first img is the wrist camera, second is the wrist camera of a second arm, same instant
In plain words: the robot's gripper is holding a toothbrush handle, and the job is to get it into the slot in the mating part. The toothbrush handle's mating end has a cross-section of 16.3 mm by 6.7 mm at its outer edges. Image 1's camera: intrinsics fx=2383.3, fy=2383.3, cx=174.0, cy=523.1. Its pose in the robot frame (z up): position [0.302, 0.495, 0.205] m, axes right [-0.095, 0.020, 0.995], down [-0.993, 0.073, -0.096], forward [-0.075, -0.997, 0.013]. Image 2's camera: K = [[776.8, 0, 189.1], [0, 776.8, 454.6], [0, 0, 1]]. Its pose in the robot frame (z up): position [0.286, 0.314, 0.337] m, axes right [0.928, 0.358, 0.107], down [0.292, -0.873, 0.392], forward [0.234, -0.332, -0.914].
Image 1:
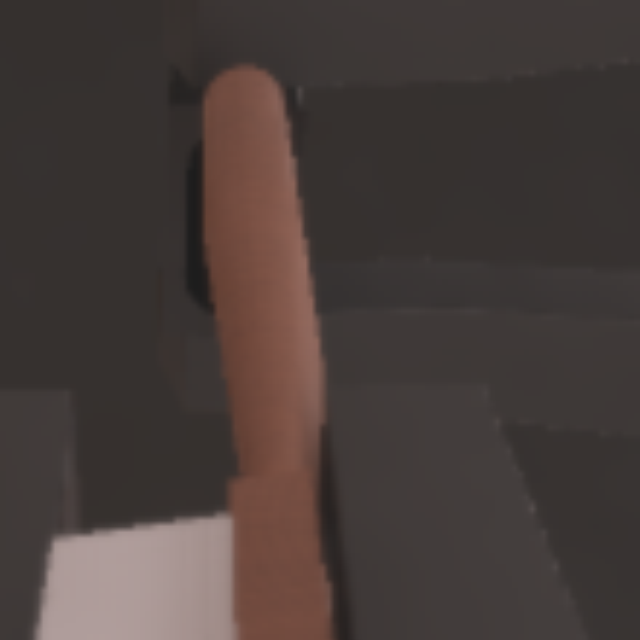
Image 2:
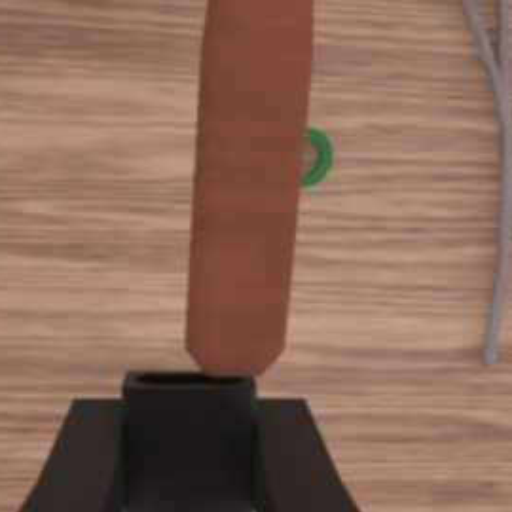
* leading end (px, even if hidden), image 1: (251, 151)
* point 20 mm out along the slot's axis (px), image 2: (189, 253)
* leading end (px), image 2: (232, 373)
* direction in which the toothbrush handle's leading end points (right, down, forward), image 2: [-0.06, 0.94, 0.33]
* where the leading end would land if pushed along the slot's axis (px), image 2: (232, 381)
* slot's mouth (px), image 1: (232, 223)
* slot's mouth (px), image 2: (189, 378)
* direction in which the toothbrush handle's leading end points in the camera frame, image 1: [0.01, -0.37, 0.93]

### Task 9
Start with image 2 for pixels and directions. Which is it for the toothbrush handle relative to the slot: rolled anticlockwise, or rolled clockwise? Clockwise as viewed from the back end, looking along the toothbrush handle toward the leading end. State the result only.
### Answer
anticlockwise
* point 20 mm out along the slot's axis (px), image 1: (234, 300)
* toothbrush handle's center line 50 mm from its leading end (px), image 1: (265, 320)

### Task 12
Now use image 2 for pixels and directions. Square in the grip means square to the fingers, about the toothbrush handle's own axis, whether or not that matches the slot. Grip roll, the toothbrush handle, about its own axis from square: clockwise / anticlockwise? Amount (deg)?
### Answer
anticlockwise, 8 deg
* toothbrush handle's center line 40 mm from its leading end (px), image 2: (253, 102)
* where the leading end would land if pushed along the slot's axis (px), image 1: (251, 147)

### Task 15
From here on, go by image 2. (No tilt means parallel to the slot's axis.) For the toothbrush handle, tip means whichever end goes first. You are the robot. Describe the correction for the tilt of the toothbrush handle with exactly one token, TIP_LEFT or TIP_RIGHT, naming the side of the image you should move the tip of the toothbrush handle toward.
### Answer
TIP_RIGHT

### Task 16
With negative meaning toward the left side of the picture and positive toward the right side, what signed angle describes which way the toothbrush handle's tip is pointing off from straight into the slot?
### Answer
-3°

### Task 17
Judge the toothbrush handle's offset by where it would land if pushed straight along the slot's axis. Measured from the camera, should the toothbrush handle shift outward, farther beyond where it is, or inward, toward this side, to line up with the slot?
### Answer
Outward

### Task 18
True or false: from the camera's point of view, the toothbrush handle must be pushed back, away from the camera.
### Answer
True
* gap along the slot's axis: 1.3 mm

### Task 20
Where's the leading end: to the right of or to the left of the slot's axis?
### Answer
right
